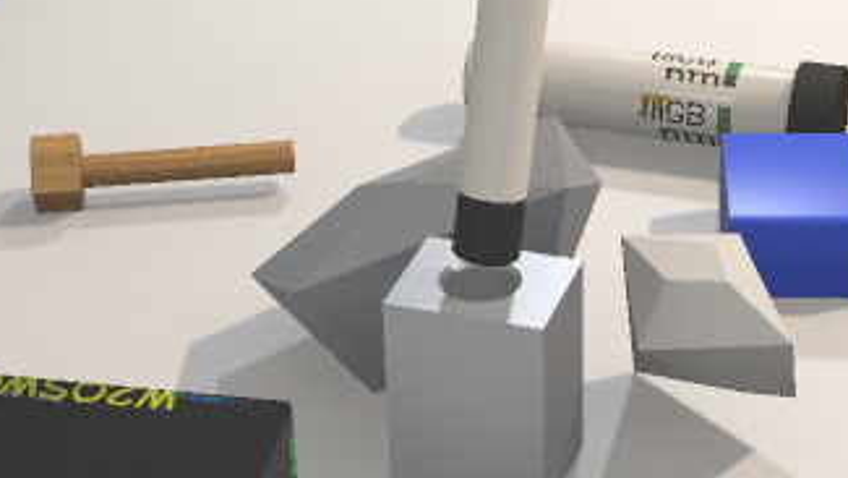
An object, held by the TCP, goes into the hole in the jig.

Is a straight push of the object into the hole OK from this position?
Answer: No. Swing the object's back end 7 degrees left and 13 degrees to the near side, pivoting on its lower end. Move the object 1 mm left and 1 mm to the near side. Then push it straight in.
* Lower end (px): (485, 257)
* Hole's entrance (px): (479, 280)
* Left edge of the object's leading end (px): (455, 254)
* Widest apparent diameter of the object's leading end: 59 px
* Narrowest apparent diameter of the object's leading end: 18 px
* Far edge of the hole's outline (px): (479, 261)
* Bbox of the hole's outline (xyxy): [443, 261, 516, 299]
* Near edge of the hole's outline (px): (480, 299)
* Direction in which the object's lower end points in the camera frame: [-0.08, 0.96, 0.28]
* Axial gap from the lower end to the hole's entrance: 5 mm
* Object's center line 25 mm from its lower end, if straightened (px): (483, 155)
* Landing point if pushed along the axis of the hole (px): (485, 277)
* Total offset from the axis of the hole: 2 mm
